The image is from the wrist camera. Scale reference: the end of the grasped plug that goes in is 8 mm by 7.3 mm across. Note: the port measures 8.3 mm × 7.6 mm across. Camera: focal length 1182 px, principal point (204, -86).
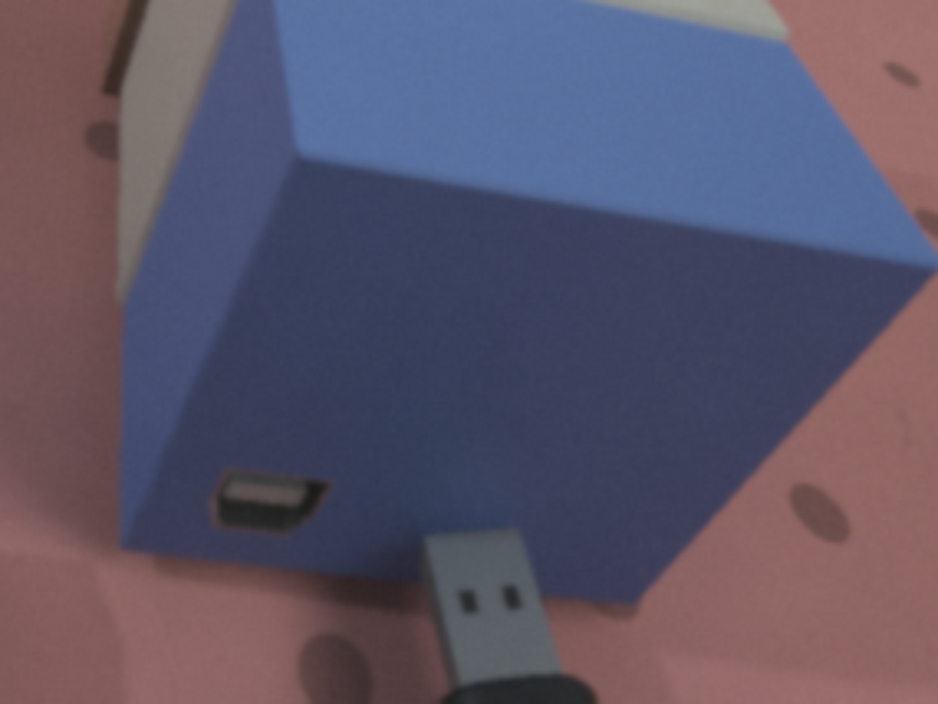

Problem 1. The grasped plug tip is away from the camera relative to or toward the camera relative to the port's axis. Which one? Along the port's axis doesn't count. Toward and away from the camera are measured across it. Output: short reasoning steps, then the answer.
Tip at (464, 551), port at (265, 503)
Gap along the axis ≈ 0.3 mm
Pushed straight in, it lands at (464, 548)
Its miss has a component of 70.7 px away from the camera
Scale that way ≈ 6.52 px/mm
Offset = 70.7 / 6.52 = 10.8 mm
Answer: Away

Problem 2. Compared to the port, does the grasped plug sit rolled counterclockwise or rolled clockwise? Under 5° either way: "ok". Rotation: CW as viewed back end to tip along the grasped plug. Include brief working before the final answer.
Across its tip, its midline runs from (418, 556) to (510, 547)
Matched to the port, that would run from (422, 549) to (507, 554)
So it's rolled about 16° counterclockwise
Answer: Counterclockwise

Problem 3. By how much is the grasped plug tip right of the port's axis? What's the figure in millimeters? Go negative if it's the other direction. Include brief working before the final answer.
Tip at (464, 551), port at (265, 503)
Gap along the axis ≈ 0.3 mm
Pushed straight in, it lands at (464, 548)
Its miss has a component of 188.4 px right
Scale that way ≈ 12.02 px/mm
Offset = 188.4 / 12.02 = 15.7 mm
Answer: 15.7

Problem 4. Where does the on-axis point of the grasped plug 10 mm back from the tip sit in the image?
(499, 680)

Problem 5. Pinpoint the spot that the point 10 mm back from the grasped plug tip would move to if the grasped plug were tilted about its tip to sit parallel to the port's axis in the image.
(494, 679)

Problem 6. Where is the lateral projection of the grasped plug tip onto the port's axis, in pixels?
(266, 507)
